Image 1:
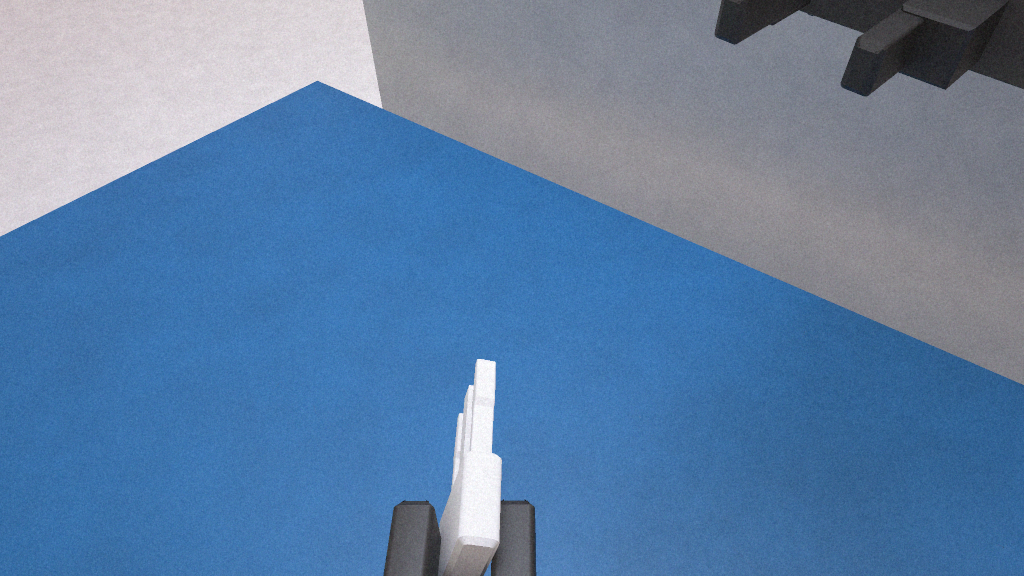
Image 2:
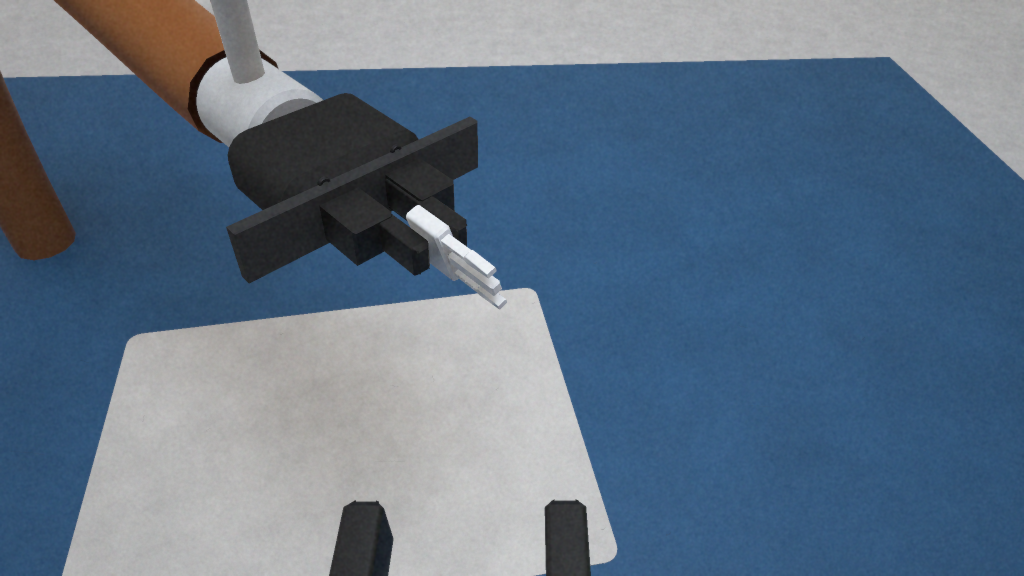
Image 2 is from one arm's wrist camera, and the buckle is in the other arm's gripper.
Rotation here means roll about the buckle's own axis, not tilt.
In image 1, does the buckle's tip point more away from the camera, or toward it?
Away
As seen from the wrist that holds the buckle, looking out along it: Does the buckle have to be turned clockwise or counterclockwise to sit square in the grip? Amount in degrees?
Counterclockwise, 16°
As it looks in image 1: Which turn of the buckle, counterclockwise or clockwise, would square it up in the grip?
Counterclockwise
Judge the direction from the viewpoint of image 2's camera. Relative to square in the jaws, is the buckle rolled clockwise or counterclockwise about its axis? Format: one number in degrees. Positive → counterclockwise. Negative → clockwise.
+16
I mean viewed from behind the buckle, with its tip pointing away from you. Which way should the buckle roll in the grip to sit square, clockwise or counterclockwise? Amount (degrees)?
Counterclockwise, 16°
